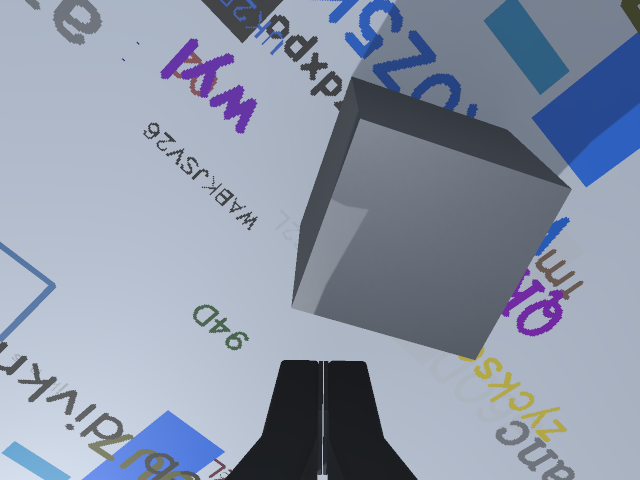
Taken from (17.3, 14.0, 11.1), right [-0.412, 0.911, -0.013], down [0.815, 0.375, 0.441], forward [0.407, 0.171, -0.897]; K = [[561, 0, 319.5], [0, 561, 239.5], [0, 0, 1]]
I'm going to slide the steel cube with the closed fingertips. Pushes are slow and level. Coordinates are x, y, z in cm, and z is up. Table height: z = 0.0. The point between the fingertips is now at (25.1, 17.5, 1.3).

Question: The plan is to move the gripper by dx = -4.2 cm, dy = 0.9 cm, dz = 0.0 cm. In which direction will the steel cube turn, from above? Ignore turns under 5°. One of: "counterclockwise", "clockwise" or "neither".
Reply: counterclockwise
